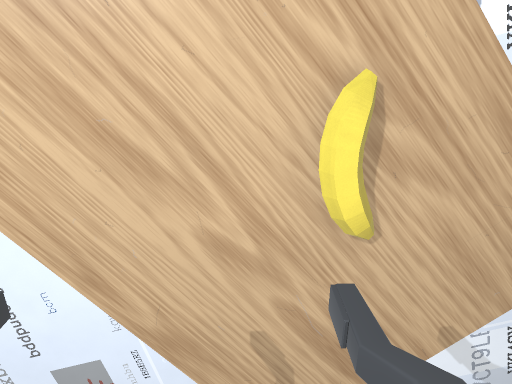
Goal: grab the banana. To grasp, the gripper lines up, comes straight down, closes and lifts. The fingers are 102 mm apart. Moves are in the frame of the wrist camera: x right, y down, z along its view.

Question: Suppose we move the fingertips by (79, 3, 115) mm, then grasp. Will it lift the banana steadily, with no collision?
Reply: No

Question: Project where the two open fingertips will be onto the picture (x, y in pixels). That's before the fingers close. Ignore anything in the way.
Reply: (257, 252) and (413, 249)

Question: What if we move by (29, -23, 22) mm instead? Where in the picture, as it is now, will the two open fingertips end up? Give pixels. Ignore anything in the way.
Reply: (124, 224) and (391, 220)

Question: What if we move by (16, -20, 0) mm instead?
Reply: (57, 240) and (377, 234)

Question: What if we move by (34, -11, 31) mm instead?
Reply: (146, 251) and (395, 247)

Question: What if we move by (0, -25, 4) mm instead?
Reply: (17, 221) and (326, 217)

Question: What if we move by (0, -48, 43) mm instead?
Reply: (77, 162) and (308, 159)

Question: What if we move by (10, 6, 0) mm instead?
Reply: (38, 321) and (359, 314)
